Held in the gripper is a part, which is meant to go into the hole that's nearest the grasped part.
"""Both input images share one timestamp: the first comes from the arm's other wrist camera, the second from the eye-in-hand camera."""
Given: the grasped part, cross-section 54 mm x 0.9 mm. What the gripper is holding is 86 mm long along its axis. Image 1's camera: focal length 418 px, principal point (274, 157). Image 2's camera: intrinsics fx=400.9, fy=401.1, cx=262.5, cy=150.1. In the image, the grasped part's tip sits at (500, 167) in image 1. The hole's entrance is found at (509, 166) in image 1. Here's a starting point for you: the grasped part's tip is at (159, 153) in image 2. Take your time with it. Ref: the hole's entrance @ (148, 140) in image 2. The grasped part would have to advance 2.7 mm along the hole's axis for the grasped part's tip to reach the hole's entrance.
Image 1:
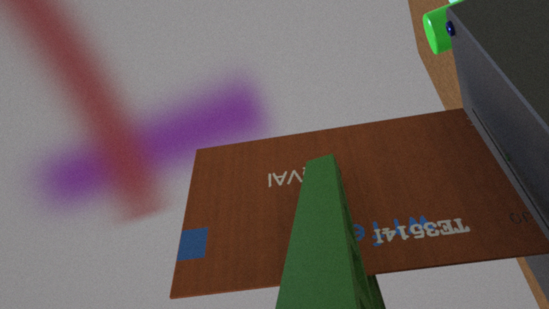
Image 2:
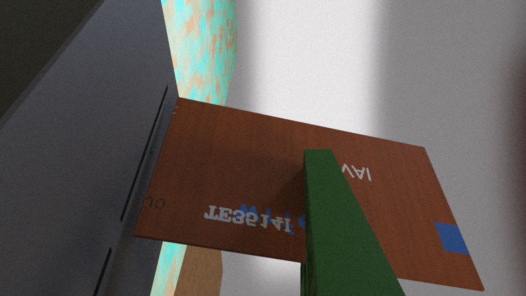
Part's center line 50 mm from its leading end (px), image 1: (311, 193)
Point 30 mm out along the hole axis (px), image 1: (398, 199)
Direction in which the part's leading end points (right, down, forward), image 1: [0.98, -0.15, -0.10]
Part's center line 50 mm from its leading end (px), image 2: (334, 186)
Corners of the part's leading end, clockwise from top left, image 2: (177, 99), (176, 101), (133, 231), (134, 229)
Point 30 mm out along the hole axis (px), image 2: (259, 139)
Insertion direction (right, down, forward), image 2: [-1.00, 0.01, 0.02]
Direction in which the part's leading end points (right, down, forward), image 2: [-0.97, -0.19, -0.13]
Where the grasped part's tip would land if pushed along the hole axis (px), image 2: (149, 153)
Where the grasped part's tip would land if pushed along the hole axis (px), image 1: (511, 163)
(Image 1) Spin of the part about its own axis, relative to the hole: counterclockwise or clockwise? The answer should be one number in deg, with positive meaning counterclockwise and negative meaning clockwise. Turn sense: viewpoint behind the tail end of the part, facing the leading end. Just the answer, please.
0
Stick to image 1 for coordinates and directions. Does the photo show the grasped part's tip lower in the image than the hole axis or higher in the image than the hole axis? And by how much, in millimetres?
Higher, 0.5 mm
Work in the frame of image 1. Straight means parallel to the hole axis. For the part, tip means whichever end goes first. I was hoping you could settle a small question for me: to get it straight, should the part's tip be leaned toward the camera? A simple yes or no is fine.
Yes
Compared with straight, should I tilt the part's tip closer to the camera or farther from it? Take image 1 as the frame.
Closer to the camera.
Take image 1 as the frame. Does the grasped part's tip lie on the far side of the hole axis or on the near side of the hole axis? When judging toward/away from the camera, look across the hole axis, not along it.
Near side
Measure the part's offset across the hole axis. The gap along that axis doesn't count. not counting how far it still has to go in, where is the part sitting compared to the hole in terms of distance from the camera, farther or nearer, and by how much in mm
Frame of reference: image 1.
nearer, 3.5 mm
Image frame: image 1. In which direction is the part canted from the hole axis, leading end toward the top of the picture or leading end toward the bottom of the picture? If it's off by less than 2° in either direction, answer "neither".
Down
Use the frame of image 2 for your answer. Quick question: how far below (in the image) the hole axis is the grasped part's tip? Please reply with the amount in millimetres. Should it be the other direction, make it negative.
3.5
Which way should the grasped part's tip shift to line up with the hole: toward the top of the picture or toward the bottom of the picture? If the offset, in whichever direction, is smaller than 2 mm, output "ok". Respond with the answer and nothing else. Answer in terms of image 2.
Up
